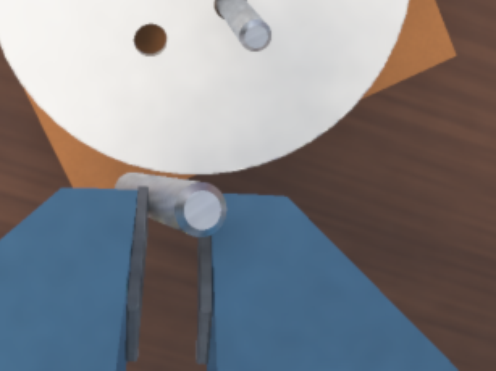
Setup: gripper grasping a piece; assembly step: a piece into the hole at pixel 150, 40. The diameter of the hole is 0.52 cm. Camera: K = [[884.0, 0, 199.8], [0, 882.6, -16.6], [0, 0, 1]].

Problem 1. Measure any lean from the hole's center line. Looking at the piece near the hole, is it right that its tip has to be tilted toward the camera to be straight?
Yes
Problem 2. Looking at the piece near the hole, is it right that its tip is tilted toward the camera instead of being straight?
No
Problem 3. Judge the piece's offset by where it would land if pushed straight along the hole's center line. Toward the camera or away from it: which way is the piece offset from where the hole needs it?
Away
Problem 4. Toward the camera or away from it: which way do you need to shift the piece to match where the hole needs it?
Toward
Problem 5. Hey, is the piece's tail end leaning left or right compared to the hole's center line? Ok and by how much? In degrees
9.5 degrees right
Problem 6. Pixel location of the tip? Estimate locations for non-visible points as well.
[131, 190]
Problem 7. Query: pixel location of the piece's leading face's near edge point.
[128, 177]
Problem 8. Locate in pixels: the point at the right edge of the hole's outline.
[167, 37]
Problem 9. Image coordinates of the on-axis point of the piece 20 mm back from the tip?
[161, 198]
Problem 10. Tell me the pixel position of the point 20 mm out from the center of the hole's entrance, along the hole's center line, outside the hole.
[158, 74]
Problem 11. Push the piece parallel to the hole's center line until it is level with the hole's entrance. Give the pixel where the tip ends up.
[124, 110]
